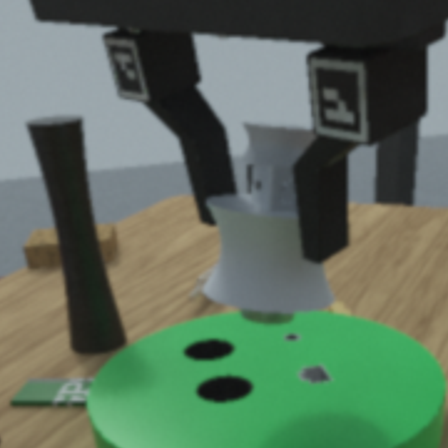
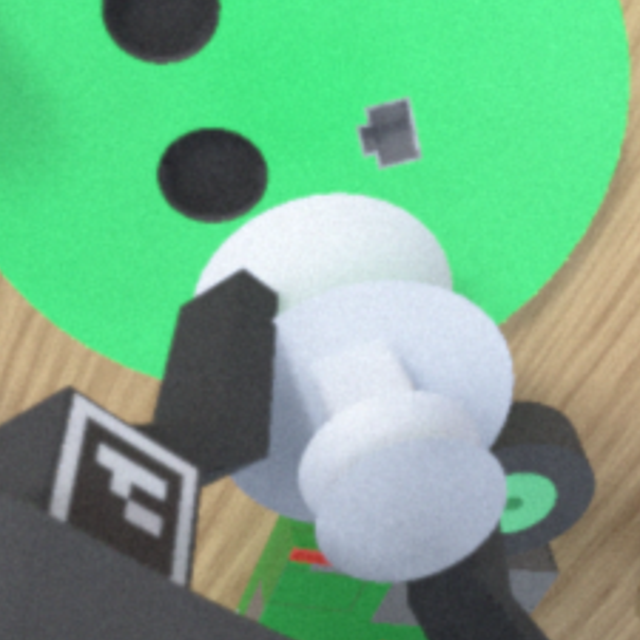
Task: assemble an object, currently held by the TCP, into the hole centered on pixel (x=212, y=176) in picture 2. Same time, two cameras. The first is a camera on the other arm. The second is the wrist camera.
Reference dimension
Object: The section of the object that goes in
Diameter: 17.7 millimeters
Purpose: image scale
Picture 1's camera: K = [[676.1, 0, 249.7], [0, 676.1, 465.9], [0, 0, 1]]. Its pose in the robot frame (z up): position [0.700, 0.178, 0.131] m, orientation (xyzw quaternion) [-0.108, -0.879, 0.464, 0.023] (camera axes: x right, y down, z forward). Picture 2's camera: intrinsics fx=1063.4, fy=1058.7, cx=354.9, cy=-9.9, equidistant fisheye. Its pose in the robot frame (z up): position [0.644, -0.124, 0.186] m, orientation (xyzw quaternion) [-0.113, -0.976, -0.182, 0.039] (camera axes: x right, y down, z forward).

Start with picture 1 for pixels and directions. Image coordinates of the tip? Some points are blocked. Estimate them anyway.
(267, 316)
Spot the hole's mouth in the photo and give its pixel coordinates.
(224, 388)
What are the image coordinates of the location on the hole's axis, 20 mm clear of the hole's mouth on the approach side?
(219, 335)
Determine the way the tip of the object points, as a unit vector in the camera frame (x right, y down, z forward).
[-0.07, 0.87, 0.49]
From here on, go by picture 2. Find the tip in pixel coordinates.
(314, 290)
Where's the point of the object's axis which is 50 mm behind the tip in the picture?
(402, 490)
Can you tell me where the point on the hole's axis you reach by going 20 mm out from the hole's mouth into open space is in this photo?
(212, 237)
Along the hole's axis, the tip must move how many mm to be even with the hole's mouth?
28.1 mm
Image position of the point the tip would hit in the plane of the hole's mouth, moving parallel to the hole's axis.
(301, 200)
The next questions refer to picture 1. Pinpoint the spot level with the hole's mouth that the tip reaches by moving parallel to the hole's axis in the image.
(270, 394)
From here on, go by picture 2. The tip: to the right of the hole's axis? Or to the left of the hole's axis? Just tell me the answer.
right
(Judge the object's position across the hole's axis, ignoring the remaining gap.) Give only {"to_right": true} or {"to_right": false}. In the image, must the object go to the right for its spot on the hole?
{"to_right": false}
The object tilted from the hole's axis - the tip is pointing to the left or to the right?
left
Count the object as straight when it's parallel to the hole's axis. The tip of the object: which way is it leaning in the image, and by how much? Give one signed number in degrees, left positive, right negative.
8°
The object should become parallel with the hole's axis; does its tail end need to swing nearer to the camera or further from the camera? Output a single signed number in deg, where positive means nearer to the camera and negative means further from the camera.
-5
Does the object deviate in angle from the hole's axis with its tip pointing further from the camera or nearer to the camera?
further
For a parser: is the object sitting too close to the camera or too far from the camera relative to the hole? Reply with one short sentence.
It is too far from the camera.
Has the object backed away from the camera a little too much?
Yes
